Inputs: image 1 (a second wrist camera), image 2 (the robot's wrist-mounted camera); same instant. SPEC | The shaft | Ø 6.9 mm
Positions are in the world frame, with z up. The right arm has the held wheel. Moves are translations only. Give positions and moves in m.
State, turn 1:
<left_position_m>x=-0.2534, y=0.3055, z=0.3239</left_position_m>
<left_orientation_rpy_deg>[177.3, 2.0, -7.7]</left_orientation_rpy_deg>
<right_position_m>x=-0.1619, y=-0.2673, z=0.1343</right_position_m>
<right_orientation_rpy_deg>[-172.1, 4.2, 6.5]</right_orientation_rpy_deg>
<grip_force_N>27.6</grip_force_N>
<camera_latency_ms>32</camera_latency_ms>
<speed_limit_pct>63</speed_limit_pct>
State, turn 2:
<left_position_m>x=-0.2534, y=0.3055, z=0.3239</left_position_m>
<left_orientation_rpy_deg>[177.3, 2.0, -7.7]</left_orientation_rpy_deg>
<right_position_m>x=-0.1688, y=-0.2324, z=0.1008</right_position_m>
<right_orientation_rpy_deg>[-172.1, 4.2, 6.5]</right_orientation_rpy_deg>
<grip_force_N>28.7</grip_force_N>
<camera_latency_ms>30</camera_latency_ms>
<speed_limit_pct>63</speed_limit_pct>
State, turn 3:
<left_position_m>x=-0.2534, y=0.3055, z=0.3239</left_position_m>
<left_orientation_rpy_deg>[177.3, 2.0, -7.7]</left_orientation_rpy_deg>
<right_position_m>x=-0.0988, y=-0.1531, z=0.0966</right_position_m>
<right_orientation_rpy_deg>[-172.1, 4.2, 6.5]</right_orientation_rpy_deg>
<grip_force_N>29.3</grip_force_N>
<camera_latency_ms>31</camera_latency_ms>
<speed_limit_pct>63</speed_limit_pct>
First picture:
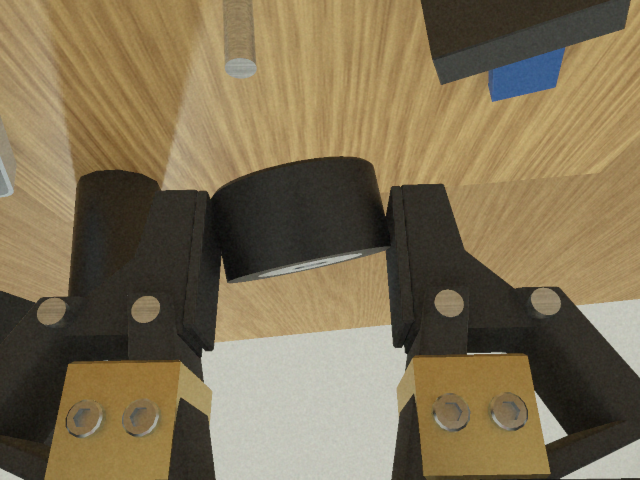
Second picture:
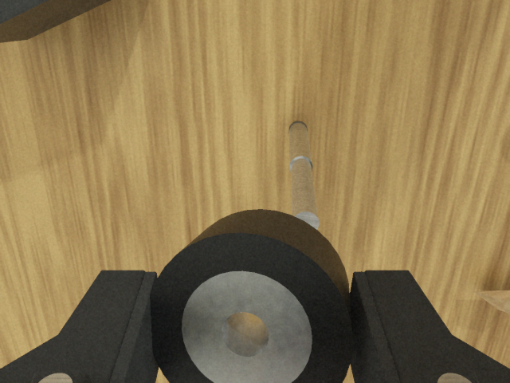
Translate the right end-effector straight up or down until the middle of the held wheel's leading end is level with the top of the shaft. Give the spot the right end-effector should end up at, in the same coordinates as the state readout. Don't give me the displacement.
x=-0.0988, y=-0.1531, z=0.0684
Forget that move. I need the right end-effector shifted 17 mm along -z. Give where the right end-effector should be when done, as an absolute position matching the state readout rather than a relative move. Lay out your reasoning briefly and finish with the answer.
Now at x=-0.0988, y=-0.1531, z=0.0966
Move by x=0.0000, y=0.0000, z=-0.0170
x: -0.0988 + 0.0000 = -0.0988
y: -0.1531 + 0.0000 = -0.1531
z: 0.0966 - 0.0170 = 0.0796
Final answer: x=-0.0988, y=-0.1531, z=0.0796
